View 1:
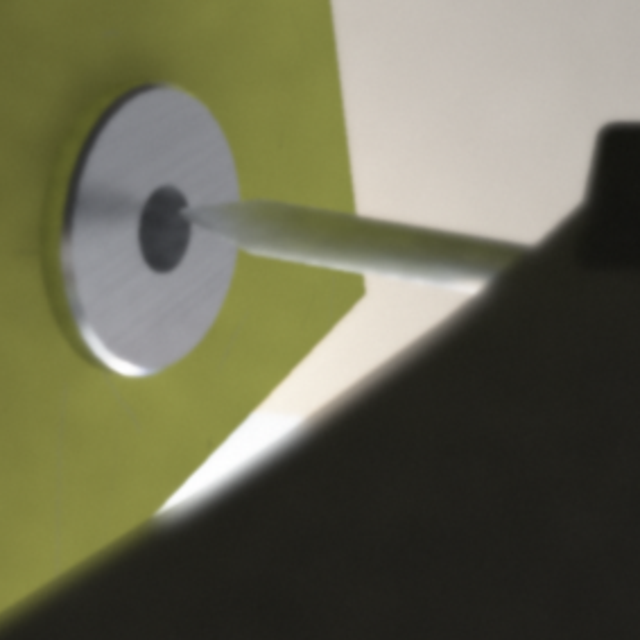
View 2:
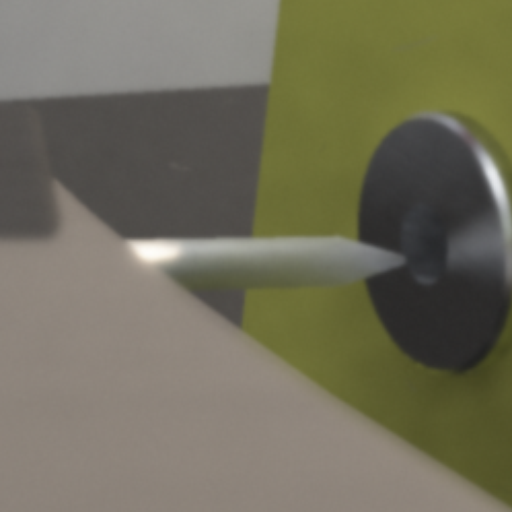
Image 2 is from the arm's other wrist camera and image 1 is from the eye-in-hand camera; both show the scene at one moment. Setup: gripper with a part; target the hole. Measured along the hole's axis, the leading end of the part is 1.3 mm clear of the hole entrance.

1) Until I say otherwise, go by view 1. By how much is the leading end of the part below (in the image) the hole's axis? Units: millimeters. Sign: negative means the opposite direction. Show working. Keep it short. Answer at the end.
Tip at (182, 212), hole at (165, 229)
Gap along the axis ≈ 1.3 mm
Pushed straight in, it lands at (163, 211)
Its miss has a component of 17.6 px toward the top of the picture
Scale that way ≈ 16.14 px/mm
Offset = 17.6 / 16.14 = 1.1 mm
Answer: -1.1
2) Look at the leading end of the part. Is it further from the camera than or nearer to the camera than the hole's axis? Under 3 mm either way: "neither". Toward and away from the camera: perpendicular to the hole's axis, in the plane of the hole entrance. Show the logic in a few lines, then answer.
View 1: tip at (182, 212), hole at (165, 229)
View 2: tip at (403, 260), hole at (423, 243)
Let g be the gap along the axis, d the offset away from view 1's camera, and s the offset downward in view 1
s ≈ -1.1 mm
In view 1 it looks 0.8 mm out along the axis: 0.84 g + 0.54 d = 0.8
In view 2 it looks 1.0 mm across the axis (down is positive): -0.8 d - 0.6 s = 1.0
Solving: g = 1.2 mm, d = -0.4 mm
Answer: neither
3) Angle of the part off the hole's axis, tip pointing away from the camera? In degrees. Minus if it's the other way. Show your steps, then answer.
If it were straight, the part would be seen about 58° from end-on
It's seen about 58° from end-on
Its back end leans 58 - 58 = 0°
Answer: 0
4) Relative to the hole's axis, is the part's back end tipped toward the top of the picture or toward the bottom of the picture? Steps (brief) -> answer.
Tip at (182, 212)
20 mm back along its center line: (489, 266)
If it were straight, that would be at (492, 236)
The difference has a component of 30.5 px toward the bottom of the picture
At about 16.97 px/mm, that's 30.5 / 16.97 = 1.8 mm
Its back end leans asin(1.8 / 20) = 5° that way, so its tip points toward the top of the picture
Answer: down
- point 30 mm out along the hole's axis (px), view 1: (637, 265)
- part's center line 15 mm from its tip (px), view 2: (205, 264)
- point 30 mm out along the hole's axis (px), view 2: (1, 279)
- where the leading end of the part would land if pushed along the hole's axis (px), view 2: (420, 258)
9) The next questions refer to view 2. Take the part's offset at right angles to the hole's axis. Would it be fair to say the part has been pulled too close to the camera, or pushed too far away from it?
pushed
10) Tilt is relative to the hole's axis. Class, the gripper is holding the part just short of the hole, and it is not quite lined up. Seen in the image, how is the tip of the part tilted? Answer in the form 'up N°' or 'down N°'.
down 3°
